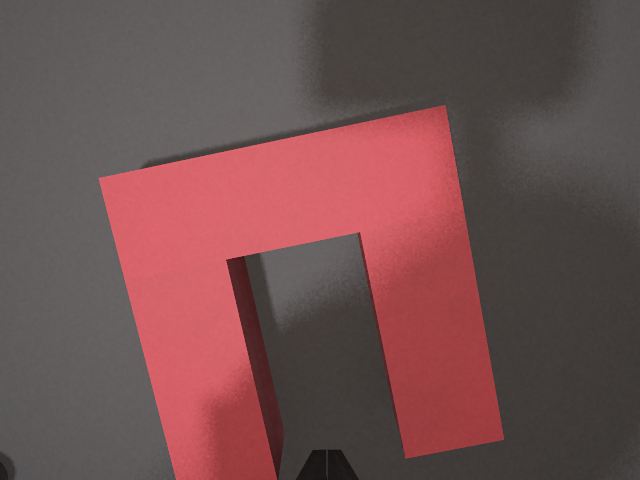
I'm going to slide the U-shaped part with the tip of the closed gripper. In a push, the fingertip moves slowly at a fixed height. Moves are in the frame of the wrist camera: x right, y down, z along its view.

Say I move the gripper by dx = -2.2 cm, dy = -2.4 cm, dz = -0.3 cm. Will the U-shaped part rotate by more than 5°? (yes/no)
yes
